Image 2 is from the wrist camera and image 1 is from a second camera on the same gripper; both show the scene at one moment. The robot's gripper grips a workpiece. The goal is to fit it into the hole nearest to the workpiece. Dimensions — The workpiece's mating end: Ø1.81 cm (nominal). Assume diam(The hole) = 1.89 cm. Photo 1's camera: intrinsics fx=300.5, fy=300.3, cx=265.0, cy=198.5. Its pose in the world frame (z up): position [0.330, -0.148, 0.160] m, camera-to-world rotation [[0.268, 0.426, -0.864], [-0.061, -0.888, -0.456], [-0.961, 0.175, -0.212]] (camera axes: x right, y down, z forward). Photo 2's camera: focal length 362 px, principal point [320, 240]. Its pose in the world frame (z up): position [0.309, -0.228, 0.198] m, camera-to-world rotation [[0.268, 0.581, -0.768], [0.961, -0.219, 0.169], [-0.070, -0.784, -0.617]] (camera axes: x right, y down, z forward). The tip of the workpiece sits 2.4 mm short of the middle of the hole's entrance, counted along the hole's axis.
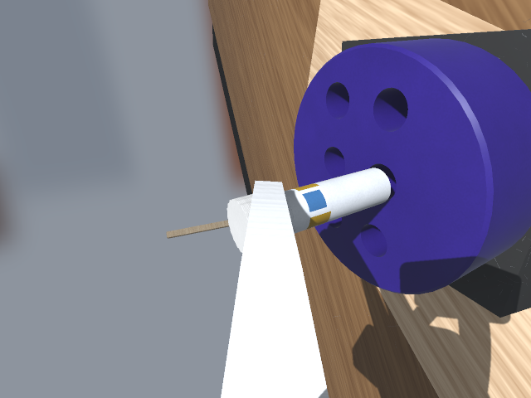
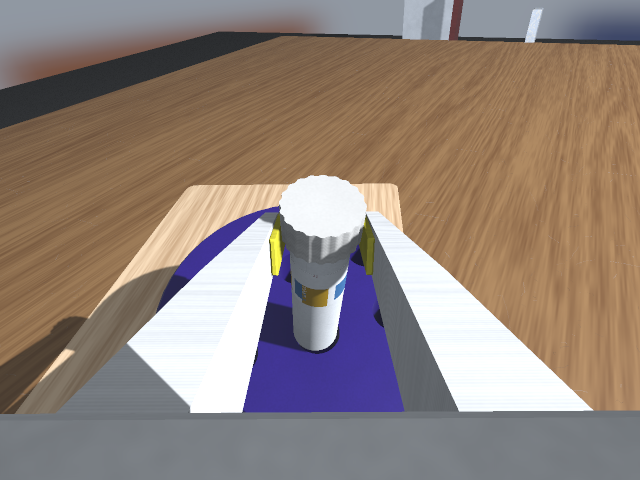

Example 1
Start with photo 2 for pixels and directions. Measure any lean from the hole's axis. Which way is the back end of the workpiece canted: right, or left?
It's canted right.

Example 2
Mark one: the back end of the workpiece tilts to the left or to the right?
right

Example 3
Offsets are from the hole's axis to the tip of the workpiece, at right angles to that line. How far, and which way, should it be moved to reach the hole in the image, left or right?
0.9 mm right

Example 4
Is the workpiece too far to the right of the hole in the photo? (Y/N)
N

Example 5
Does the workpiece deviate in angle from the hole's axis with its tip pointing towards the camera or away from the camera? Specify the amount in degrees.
1° away

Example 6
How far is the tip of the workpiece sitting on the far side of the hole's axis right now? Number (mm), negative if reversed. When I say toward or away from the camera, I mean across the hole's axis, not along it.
-0.4

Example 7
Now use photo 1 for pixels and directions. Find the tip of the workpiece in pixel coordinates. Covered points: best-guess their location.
[377, 185]

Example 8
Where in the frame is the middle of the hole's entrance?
[380, 182]

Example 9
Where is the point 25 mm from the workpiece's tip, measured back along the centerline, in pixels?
[338, 197]

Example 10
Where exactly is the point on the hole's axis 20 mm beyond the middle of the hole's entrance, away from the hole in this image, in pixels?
[349, 192]

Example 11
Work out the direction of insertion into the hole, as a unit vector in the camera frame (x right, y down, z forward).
[0.88, -0.26, 0.40]

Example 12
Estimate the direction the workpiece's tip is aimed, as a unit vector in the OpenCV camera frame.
[0.87, -0.24, 0.43]

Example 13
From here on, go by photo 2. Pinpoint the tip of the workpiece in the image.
[315, 330]

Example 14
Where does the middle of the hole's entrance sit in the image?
[317, 332]

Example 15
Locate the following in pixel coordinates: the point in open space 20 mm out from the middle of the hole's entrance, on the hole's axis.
[316, 309]

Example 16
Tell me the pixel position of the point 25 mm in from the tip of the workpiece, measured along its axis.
[317, 300]

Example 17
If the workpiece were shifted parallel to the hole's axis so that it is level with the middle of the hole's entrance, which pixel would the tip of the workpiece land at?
[315, 333]

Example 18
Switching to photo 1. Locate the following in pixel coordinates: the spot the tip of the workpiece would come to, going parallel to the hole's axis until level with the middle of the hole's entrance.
[380, 184]

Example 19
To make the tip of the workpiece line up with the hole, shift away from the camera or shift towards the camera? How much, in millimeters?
0.4 mm towards
